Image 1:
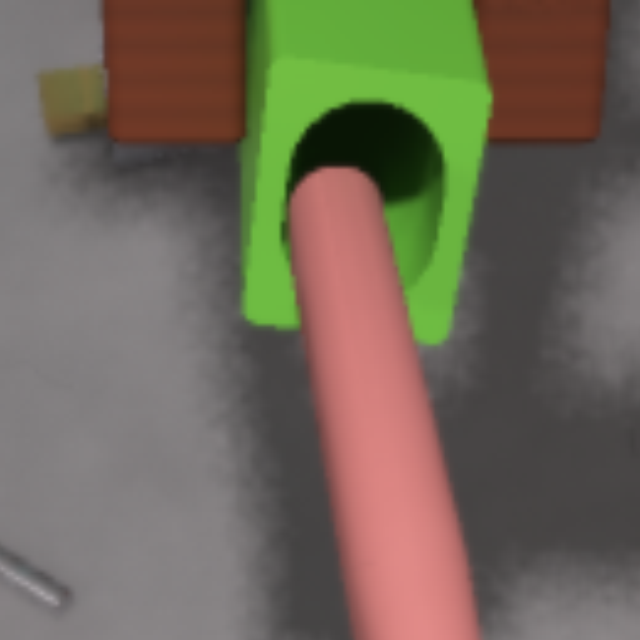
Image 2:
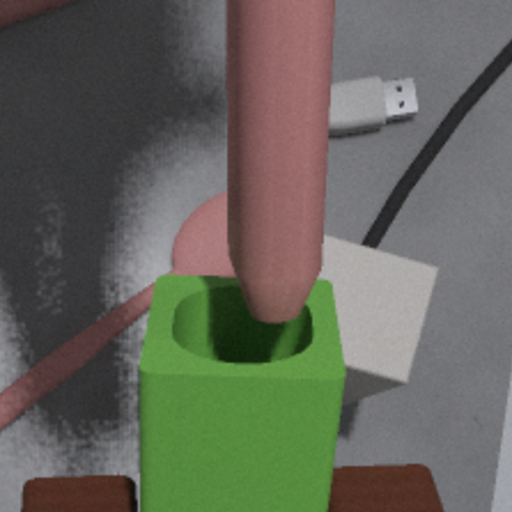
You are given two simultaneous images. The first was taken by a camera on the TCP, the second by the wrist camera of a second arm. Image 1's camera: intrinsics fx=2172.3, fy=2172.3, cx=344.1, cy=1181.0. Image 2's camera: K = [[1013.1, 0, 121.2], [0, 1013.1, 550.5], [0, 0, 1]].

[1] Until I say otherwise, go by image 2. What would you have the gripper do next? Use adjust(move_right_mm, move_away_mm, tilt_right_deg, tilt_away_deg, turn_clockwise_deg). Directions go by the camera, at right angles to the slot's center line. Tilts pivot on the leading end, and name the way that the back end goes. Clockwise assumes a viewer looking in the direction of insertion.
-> adjust(-2.3, -0.2, 3, 0, 10)
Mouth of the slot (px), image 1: (363, 207)
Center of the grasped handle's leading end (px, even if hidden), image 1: (331, 213)
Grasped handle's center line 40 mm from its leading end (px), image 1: (394, 523)
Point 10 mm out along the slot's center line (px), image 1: (370, 273)
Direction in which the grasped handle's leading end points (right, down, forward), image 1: [-0.10, -0.75, 0.65]
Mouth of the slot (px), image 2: (242, 322)
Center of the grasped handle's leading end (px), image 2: (272, 306)
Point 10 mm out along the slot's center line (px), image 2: (250, 199)
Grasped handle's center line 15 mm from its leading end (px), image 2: (276, 111)
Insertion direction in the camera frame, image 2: [0.01, 0.80, 0.61]
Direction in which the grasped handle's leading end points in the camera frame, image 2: [0.07, 0.80, 0.60]
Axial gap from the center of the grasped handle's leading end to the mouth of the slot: 1 mm
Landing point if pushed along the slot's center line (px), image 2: (271, 322)
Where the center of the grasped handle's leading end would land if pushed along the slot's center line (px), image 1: (330, 205)
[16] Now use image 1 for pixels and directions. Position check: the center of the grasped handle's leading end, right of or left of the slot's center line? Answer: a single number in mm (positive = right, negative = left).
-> -2
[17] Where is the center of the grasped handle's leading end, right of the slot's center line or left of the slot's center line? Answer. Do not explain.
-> Left
